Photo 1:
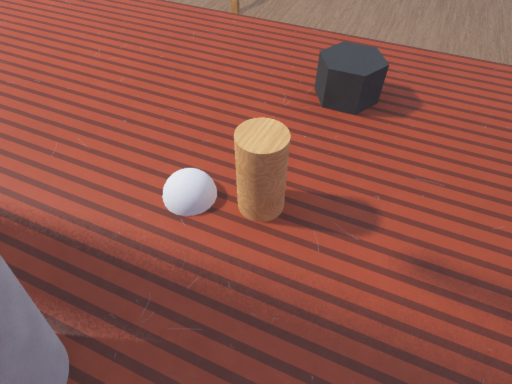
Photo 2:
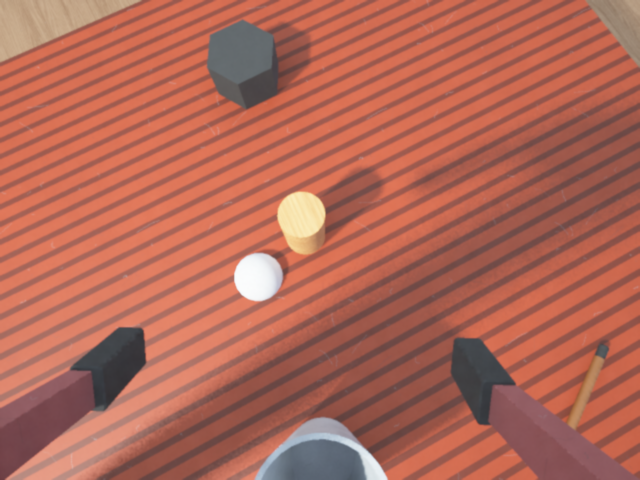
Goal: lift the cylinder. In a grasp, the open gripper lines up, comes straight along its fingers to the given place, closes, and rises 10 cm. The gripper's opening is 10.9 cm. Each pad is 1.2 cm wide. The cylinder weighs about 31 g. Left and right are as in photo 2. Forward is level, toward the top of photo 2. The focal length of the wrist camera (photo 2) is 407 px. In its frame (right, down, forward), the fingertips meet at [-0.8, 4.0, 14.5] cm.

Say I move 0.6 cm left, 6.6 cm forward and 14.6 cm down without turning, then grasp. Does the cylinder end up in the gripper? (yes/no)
no
